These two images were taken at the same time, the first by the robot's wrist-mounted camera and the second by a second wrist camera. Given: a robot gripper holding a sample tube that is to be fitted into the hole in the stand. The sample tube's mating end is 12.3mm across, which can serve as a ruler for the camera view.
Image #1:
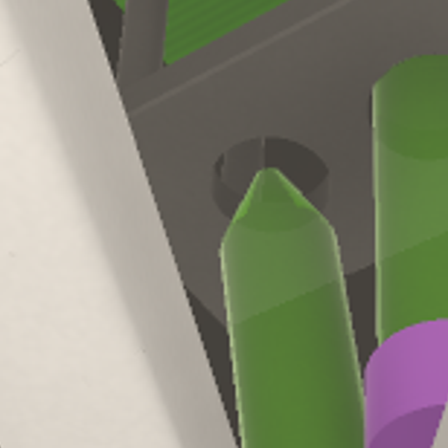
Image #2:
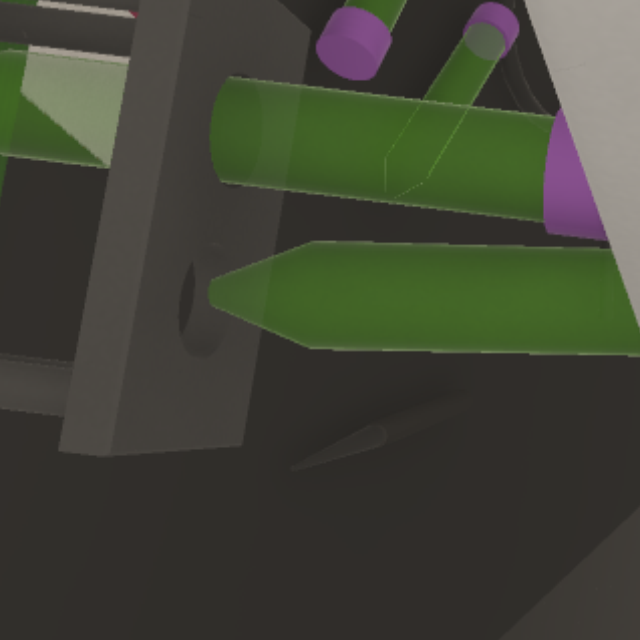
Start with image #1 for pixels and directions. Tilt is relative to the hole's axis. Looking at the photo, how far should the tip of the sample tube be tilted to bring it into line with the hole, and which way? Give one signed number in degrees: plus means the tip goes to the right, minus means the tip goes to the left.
7°
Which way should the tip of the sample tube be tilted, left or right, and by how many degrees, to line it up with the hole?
Right, 7 degrees
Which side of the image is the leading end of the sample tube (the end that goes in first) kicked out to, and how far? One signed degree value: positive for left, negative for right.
7°
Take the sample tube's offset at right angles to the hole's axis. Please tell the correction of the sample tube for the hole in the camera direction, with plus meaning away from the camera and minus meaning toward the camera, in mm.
+2.1 mm
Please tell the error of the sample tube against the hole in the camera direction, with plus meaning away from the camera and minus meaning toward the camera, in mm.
-2.1 mm
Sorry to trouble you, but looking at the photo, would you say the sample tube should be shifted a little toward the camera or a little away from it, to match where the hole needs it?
away
